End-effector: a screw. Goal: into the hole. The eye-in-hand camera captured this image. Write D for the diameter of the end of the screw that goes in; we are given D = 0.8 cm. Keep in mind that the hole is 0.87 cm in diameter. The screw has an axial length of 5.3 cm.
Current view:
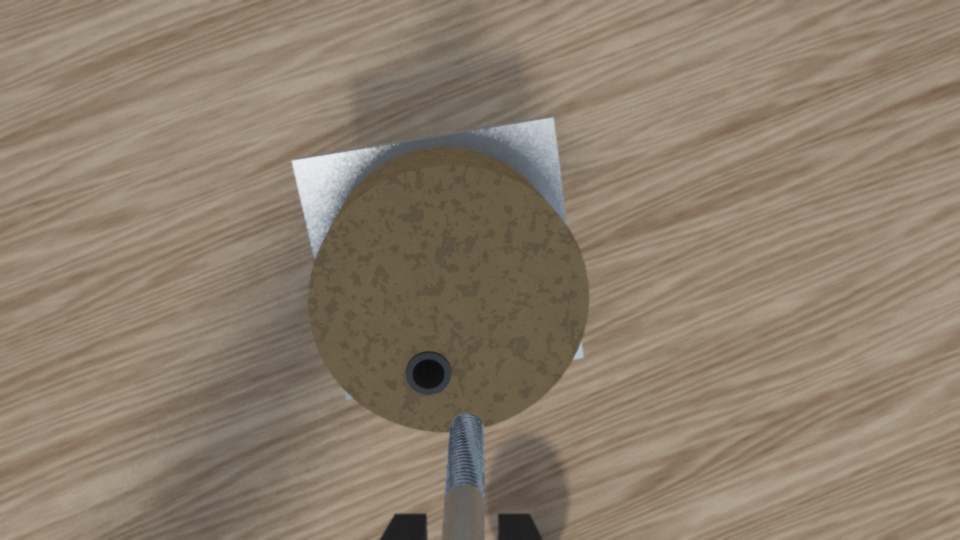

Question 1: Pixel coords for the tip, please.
(466, 427)

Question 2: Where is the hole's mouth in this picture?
(428, 374)

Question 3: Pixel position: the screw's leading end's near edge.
(465, 412)

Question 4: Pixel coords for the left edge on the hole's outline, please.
(412, 375)

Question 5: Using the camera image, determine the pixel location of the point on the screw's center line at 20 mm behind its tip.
(465, 476)

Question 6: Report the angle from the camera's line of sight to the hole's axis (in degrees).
23.9

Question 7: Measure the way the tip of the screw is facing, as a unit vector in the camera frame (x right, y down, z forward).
[0.00, -0.30, 0.95]

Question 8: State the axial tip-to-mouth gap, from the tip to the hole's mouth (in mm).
30.1

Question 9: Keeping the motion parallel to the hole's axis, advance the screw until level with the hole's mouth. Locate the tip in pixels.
(460, 374)

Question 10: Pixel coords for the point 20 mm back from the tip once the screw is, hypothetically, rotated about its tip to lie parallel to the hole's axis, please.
(472, 474)

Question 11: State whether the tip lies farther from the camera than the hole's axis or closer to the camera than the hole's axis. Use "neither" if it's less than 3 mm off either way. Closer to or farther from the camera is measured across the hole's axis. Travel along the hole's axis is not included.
neither

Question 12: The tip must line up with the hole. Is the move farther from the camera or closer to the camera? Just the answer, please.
closer

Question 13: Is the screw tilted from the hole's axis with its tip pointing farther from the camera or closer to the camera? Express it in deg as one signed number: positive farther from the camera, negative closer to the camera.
-1.3
